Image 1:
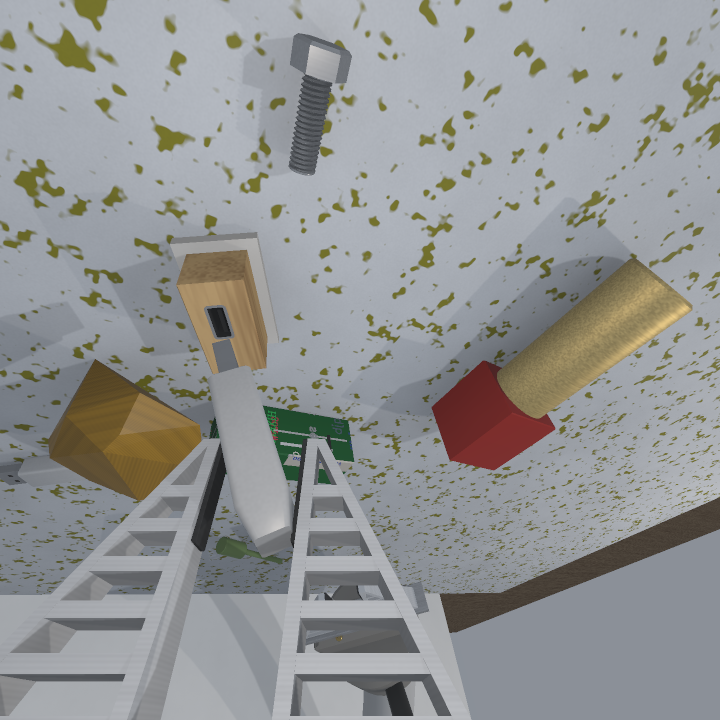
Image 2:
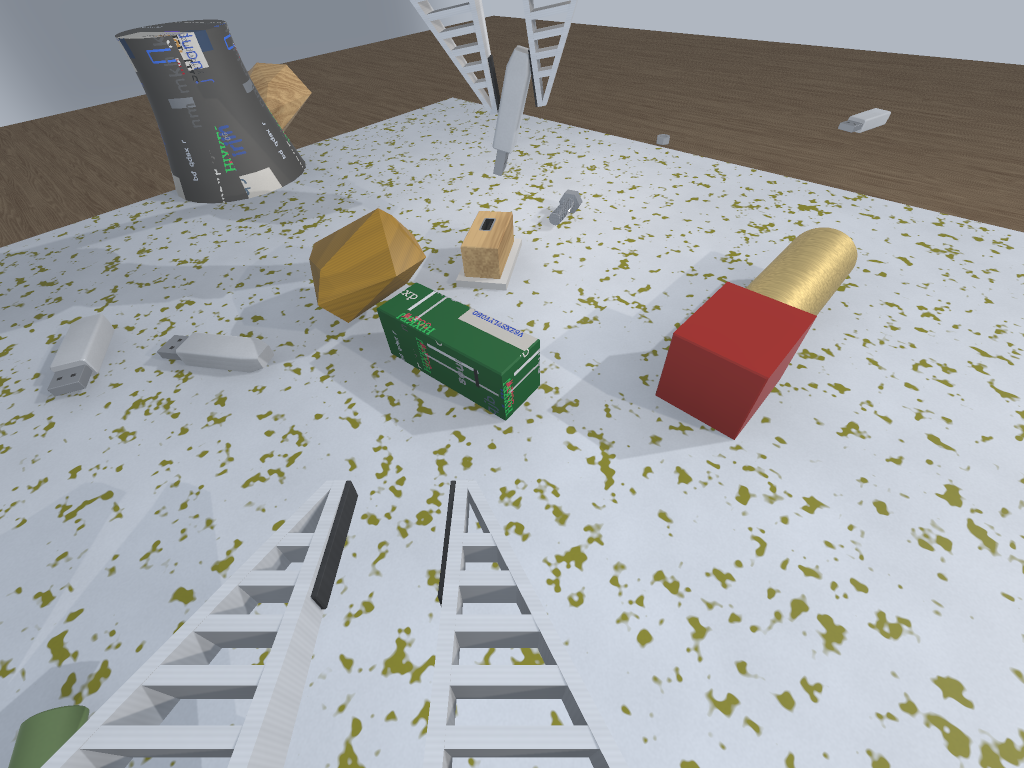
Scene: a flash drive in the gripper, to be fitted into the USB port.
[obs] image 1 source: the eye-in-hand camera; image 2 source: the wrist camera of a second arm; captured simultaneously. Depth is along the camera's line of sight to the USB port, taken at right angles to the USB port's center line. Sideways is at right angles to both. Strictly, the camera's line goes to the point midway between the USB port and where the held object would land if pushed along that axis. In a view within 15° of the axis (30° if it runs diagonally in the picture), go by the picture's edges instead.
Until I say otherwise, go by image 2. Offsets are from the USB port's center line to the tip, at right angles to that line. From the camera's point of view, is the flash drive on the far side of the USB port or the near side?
The far side

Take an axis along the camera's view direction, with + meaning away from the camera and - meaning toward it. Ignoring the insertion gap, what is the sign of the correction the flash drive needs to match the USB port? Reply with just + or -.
-

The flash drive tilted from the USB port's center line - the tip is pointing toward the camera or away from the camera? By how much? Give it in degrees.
away, 4°

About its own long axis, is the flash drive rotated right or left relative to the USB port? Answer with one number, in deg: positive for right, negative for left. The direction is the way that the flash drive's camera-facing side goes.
0

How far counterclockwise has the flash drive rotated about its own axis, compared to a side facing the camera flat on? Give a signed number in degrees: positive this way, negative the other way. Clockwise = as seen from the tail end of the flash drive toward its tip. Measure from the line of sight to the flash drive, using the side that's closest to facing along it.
-7

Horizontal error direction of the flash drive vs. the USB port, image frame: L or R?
R

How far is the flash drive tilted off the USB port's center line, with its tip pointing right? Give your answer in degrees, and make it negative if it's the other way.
-15
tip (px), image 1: (226, 356)
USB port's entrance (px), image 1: (219, 322)
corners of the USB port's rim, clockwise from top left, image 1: (206, 308), (222, 307), (232, 336), (217, 337)
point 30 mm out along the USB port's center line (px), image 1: (207, 393)
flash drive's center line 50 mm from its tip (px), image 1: (273, 533)
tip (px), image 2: (499, 170)
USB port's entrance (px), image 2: (487, 224)
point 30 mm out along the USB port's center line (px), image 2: (482, 166)
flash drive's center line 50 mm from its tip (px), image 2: (522, 54)
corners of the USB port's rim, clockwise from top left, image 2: (485, 218), (494, 219), (489, 230), (480, 229)
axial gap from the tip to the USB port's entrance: 25 mm
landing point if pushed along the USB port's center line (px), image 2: (502, 217)
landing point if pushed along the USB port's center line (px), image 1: (234, 300)

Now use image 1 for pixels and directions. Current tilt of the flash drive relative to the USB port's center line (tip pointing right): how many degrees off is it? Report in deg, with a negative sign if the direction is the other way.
-14

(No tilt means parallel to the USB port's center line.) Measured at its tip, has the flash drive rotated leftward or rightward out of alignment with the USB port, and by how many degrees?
Leftward, 14°
